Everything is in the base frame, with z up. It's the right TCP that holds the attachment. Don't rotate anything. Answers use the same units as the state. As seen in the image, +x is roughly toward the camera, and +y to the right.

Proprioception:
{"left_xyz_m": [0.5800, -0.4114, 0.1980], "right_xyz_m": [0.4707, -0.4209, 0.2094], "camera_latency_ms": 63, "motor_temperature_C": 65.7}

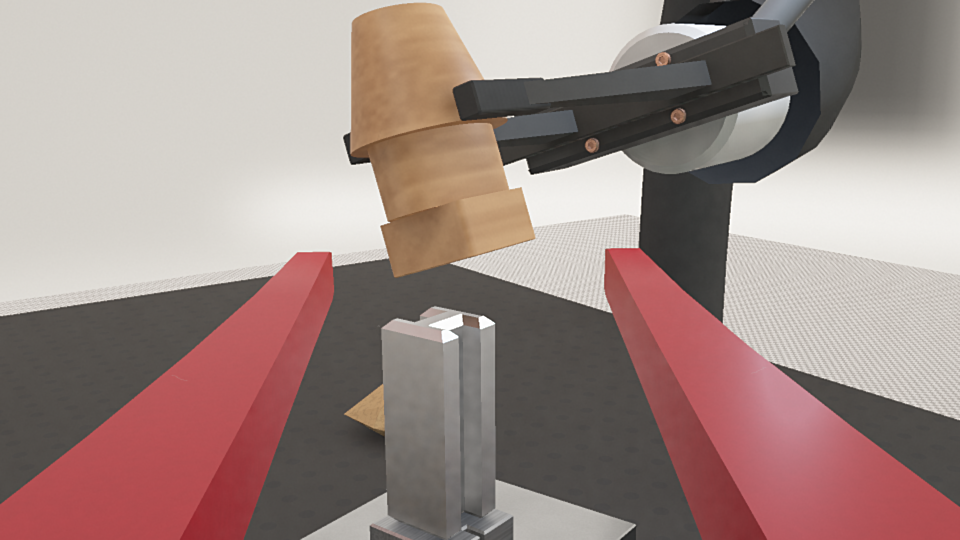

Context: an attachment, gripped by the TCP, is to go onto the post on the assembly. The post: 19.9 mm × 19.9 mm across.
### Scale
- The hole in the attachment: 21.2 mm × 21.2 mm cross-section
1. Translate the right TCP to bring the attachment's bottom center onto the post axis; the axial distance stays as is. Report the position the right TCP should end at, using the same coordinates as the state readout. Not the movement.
[0.4773, -0.4282, 0.2094]
